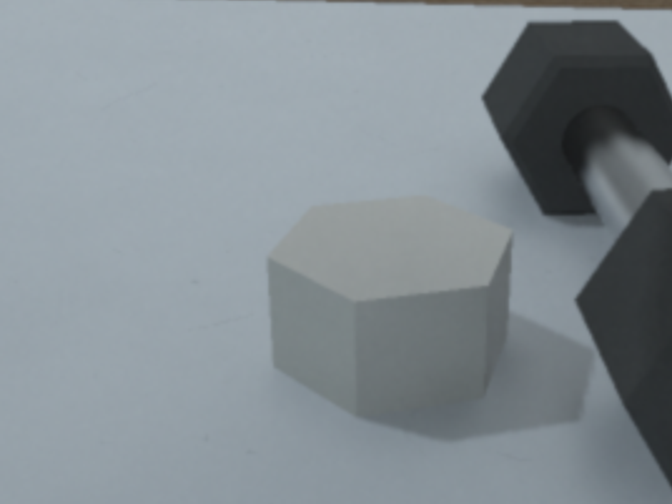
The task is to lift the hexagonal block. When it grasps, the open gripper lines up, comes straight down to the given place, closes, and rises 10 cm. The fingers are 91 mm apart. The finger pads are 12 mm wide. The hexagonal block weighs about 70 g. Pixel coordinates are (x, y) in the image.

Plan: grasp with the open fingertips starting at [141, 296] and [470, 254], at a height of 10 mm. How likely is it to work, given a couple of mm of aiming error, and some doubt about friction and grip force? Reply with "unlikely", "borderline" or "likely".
borderline
